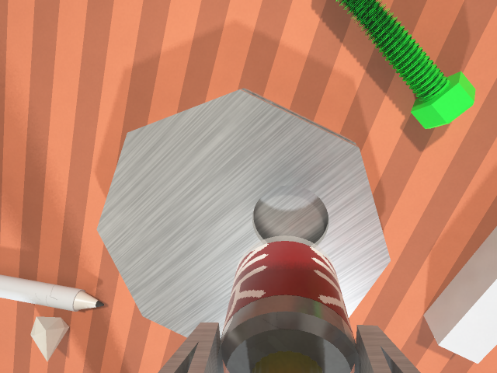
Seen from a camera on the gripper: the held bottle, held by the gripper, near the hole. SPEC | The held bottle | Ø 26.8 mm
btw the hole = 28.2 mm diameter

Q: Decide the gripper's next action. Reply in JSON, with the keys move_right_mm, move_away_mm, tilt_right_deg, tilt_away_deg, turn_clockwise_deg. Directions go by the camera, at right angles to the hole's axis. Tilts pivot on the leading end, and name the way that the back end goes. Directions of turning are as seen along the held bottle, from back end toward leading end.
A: {"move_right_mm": 0.1, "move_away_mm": -0.1, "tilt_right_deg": -3, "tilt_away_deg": 0, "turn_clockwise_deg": 0}
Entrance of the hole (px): (289, 221)
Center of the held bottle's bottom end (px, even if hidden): (285, 276)
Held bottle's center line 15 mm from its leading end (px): (286, 313)
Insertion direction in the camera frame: [0.15, -0.32, 0.93]
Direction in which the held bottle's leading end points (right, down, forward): [0.09, -0.32, 0.94]
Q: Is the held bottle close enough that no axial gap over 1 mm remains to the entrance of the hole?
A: No
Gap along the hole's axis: 35.5 mm
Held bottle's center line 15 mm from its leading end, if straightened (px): (282, 313)
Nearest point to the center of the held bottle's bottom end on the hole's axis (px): (285, 276)
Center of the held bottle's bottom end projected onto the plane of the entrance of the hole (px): (289, 221)
